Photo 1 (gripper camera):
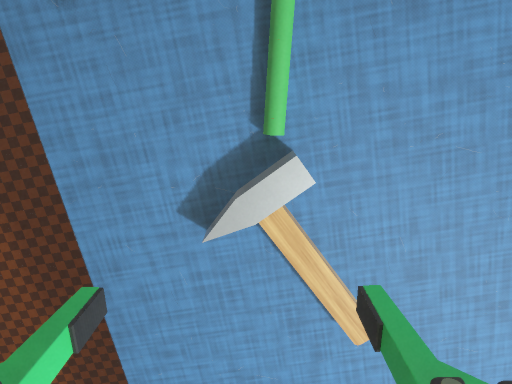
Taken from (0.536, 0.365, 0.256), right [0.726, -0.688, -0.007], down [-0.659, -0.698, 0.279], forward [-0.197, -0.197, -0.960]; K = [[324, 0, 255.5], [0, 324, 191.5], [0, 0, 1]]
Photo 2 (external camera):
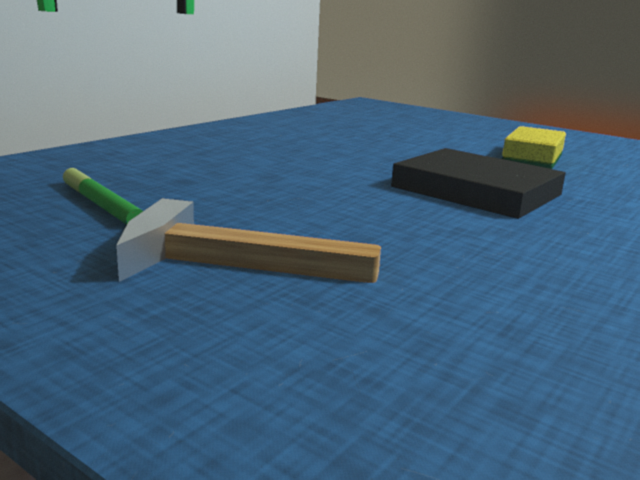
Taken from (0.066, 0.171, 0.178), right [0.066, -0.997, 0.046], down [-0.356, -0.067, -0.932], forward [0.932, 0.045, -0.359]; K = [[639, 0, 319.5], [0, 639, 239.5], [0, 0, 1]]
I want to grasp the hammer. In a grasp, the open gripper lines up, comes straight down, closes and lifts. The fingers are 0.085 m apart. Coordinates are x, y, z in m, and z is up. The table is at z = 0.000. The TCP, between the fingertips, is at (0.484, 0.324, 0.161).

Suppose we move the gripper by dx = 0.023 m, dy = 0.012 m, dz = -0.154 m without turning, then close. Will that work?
No.
